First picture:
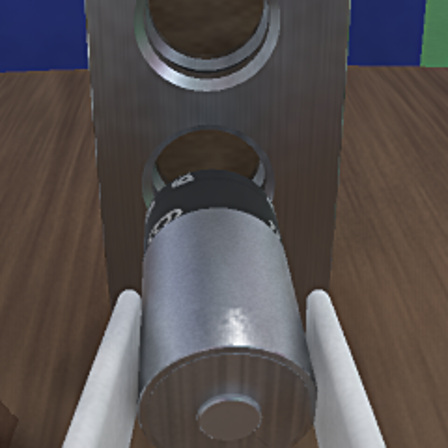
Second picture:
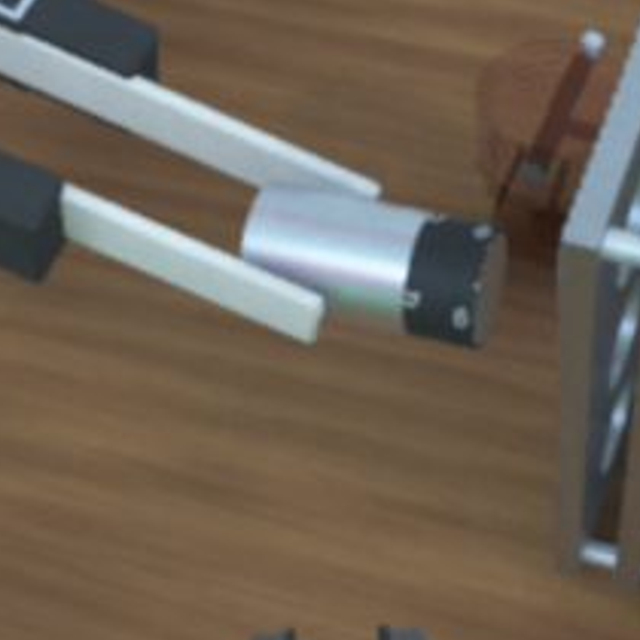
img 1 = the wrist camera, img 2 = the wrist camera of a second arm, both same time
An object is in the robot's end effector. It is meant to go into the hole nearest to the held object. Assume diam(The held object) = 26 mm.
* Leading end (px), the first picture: [210, 226]
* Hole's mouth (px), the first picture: [208, 186]
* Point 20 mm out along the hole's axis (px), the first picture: [209, 231]
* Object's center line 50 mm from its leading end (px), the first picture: [229, 414]
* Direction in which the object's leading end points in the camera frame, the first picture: [-0.07, -0.49, 0.87]
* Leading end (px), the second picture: [490, 288]
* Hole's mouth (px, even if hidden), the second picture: [598, 324]
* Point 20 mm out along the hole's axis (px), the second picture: [506, 300]
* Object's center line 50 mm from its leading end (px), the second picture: [265, 242]
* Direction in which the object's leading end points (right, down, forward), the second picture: [0.96, 0.22, -0.18]
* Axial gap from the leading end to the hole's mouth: 23.3 mm
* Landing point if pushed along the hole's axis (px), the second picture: [599, 316]
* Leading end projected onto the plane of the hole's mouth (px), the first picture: [209, 174]
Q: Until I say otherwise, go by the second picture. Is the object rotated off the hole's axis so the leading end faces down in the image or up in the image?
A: Up
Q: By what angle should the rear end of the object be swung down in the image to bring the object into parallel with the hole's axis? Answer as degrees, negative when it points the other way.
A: -3
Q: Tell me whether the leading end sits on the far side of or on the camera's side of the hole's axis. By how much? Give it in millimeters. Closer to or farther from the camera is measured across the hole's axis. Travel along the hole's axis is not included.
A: Camera's side, 2.8 mm
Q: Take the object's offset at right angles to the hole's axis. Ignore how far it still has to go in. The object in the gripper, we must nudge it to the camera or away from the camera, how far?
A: Away from the camera, 2.8 mm.
